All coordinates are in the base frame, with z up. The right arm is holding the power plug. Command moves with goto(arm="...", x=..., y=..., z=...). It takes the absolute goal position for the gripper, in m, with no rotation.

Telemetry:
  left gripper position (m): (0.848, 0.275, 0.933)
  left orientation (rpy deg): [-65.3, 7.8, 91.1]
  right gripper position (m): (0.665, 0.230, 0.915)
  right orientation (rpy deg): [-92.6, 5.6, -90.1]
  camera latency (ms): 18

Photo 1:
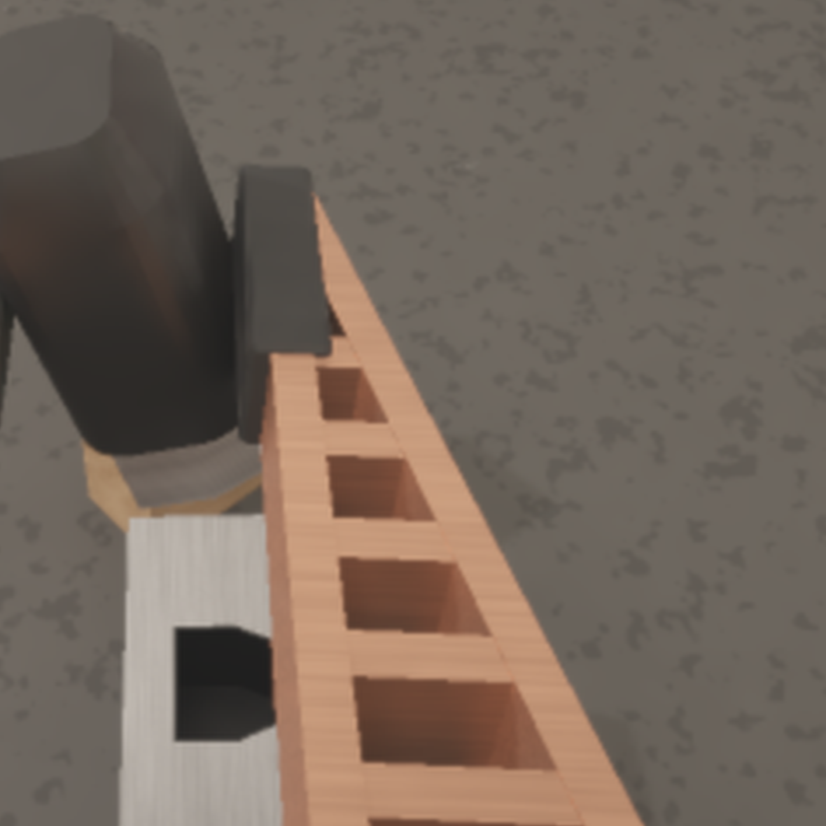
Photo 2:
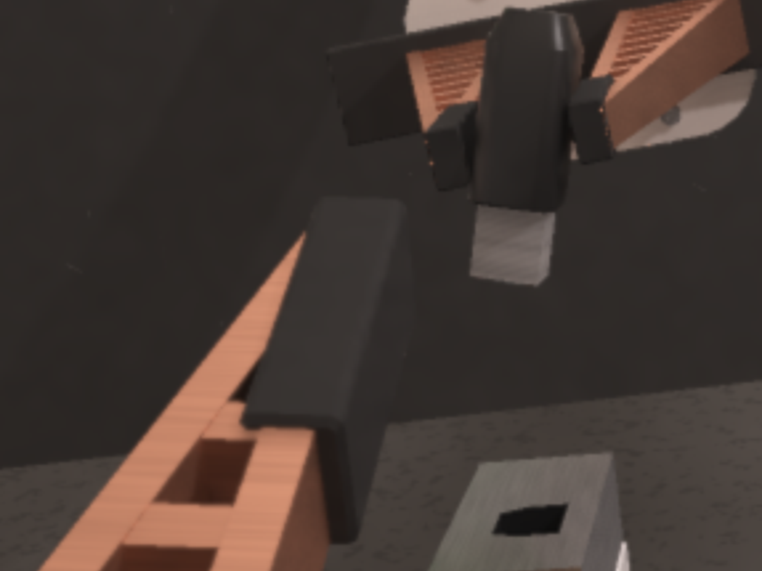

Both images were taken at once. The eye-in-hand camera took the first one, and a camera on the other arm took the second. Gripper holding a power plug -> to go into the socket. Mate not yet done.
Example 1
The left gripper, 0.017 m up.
goto(arm="left", x=0.848, y=0.275, z=0.950)
